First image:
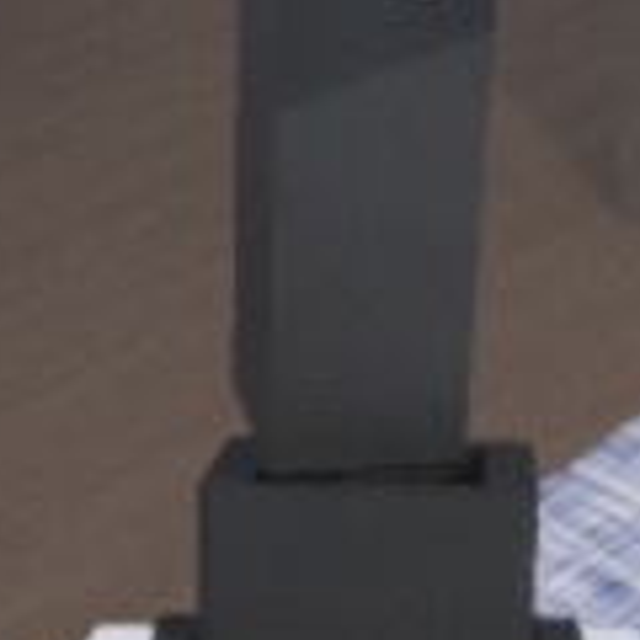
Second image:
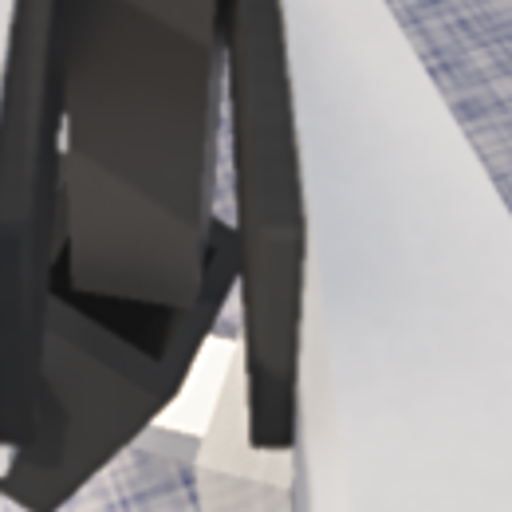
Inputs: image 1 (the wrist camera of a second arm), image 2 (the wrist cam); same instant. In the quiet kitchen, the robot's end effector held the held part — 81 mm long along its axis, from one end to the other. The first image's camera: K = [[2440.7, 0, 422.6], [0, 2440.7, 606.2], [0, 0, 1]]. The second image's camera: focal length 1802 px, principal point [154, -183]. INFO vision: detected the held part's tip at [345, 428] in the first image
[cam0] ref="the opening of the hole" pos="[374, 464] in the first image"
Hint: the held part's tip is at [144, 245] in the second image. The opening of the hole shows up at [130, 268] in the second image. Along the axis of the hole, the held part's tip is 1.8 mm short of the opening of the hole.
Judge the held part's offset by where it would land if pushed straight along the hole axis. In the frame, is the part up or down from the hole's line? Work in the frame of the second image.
It's up from the line in the frame.
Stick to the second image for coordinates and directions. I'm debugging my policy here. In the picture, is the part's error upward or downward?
Upward
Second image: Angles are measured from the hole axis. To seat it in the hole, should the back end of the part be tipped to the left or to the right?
right
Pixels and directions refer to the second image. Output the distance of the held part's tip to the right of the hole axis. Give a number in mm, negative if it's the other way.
1
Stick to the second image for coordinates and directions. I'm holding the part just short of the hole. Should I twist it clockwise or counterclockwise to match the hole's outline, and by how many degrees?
Clockwise, 16 degrees.
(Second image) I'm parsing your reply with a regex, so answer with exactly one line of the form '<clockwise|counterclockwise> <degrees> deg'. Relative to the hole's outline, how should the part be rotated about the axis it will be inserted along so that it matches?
clockwise 16 deg
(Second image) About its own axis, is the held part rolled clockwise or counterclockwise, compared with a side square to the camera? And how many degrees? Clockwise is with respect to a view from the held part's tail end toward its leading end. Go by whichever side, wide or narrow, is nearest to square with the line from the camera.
9° clockwise
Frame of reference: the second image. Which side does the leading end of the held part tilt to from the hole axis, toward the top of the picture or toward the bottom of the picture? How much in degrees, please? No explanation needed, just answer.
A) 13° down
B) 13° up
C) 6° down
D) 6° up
C
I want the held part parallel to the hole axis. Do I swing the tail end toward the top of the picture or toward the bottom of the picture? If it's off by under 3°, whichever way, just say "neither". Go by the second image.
down
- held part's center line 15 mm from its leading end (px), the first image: [357, 145]
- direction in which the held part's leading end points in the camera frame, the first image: [-0.05, 0.85, 0.52]
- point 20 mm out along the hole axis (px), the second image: [213, 169]
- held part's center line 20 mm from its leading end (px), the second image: [146, 111]
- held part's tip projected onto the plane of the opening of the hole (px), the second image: [138, 253]
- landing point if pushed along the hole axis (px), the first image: [345, 463]
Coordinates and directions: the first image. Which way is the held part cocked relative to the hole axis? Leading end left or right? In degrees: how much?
1° left
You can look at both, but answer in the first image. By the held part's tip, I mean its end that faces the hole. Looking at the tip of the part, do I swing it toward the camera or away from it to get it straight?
Toward
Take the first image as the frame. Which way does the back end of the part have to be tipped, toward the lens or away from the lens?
Away from the lens
